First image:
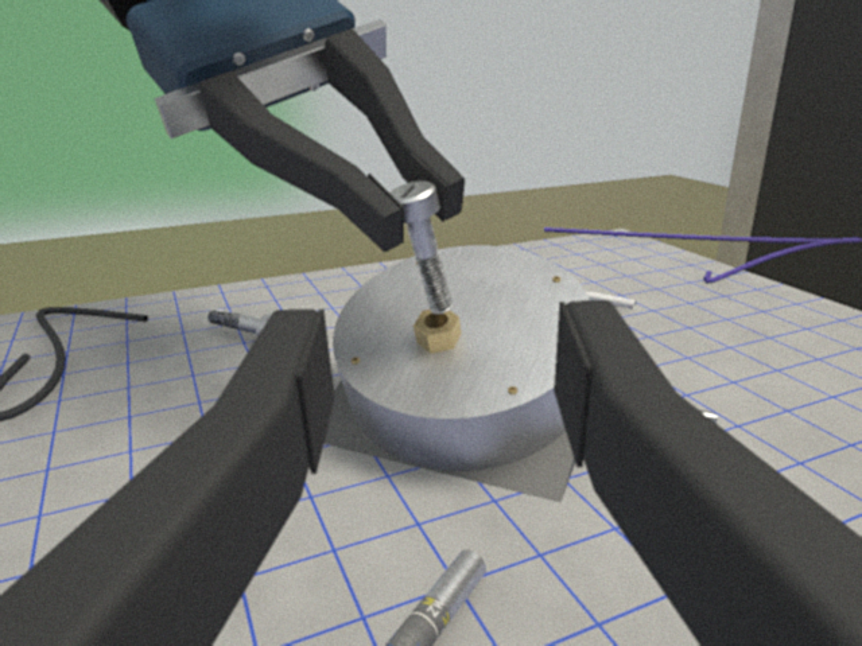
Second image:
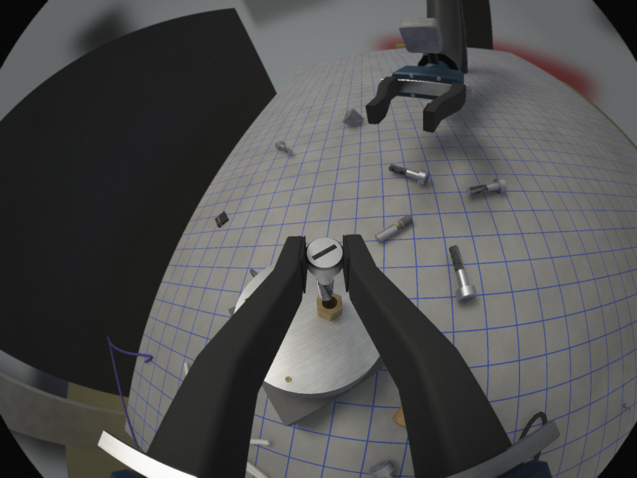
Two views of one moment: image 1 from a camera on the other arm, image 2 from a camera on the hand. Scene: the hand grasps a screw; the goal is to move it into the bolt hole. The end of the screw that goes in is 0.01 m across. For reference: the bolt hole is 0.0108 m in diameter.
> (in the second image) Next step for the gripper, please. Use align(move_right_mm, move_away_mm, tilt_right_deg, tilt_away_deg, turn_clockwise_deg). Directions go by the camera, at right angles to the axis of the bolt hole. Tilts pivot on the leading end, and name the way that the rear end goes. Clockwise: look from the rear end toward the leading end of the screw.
align(2.5, -2.2, 0, 10, 0)

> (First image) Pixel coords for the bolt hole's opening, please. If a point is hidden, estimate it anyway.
(435, 320)

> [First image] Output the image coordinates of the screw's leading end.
(441, 307)

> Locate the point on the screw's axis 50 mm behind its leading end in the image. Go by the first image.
(411, 197)

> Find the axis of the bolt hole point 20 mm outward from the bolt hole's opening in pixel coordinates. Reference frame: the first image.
(429, 283)

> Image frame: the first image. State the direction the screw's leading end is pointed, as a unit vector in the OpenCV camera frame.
[0.23, 0.82, 0.52]

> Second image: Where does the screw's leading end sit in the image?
(325, 294)

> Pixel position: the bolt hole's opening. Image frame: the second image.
(329, 302)

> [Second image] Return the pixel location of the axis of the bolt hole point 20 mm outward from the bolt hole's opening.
(329, 286)

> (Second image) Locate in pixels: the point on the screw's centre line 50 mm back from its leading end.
(324, 255)

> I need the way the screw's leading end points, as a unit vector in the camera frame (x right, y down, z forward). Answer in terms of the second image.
[0.03, 0.58, 0.81]

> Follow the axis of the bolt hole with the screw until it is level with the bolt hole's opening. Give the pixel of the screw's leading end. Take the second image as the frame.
(325, 299)

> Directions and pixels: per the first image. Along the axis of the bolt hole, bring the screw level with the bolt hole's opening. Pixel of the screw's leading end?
(443, 319)

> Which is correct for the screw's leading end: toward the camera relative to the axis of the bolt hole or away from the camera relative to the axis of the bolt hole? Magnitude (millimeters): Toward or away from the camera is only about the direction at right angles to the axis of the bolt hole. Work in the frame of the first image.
toward, 0.6 mm
